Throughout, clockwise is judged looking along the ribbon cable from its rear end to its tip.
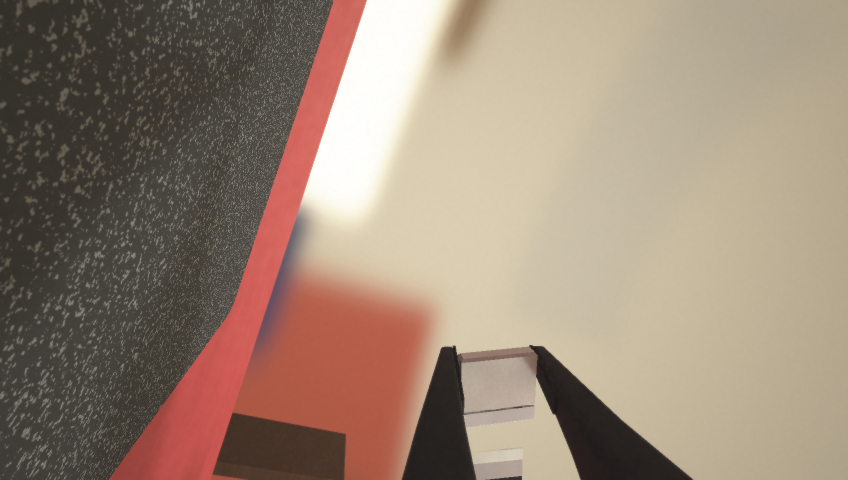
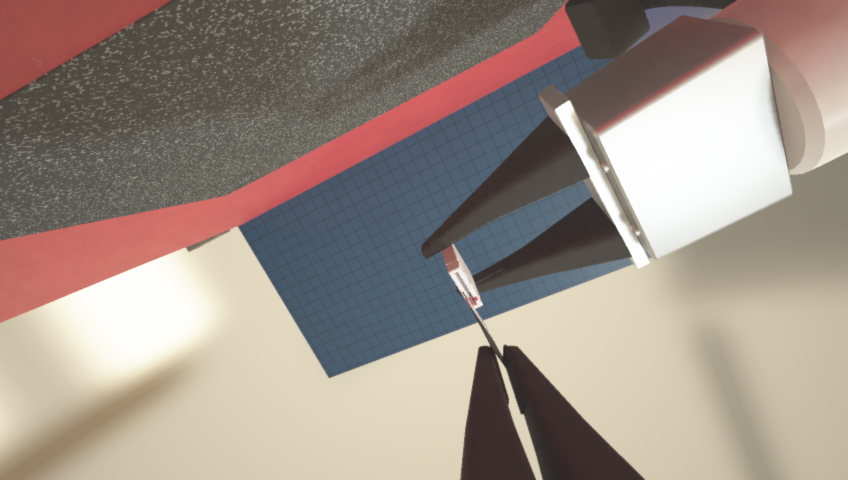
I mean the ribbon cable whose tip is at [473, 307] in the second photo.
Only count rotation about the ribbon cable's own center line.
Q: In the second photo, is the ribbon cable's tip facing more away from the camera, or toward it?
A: away
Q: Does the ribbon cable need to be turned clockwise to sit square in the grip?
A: yes
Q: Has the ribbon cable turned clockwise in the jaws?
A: no
